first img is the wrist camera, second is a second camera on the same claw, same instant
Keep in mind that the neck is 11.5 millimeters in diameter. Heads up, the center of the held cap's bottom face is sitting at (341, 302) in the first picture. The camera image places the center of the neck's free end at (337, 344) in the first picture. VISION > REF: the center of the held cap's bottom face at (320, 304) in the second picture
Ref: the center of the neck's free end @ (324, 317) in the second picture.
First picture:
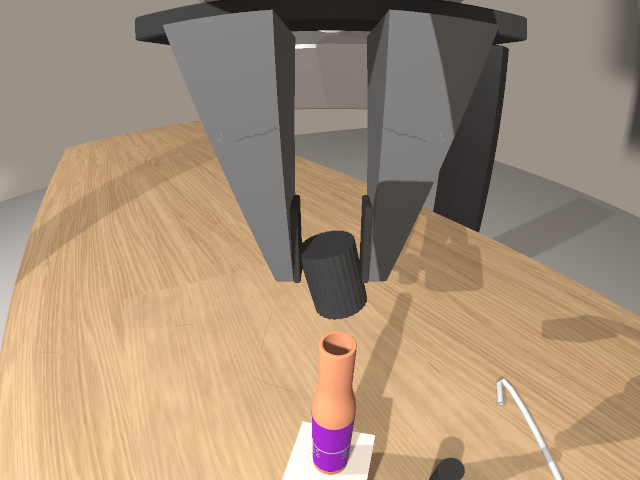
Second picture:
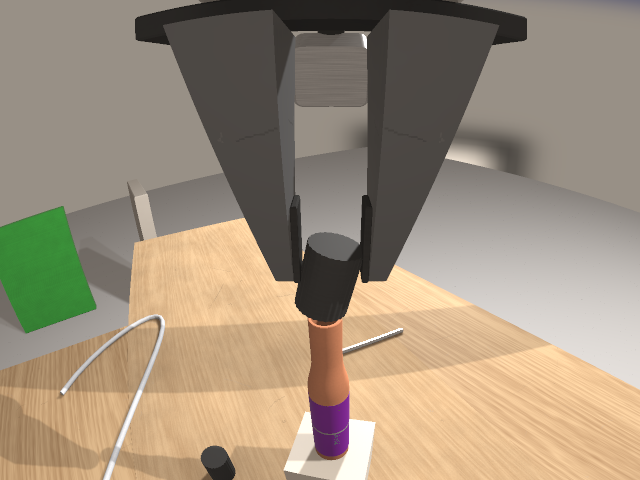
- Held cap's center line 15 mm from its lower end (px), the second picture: (332, 262)
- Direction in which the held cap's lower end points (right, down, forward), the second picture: [-0.22, 0.87, 0.44]
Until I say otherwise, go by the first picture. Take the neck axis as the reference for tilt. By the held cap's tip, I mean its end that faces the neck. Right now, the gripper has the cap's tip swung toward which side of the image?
Right
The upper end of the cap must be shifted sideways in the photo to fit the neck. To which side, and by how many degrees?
Right, 14°
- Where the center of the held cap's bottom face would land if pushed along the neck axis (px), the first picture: (339, 327)
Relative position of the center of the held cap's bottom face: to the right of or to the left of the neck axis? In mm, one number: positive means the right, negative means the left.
0
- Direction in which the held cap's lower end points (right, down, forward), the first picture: [0.22, 0.87, 0.45]
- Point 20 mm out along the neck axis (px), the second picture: (322, 264)
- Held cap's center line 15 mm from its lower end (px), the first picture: (330, 260)
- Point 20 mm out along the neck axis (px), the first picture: (341, 291)
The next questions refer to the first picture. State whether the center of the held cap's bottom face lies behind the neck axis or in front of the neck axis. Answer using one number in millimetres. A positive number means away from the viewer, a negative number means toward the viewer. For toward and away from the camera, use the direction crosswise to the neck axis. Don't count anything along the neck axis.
8
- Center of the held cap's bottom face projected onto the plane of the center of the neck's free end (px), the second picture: (322, 331)
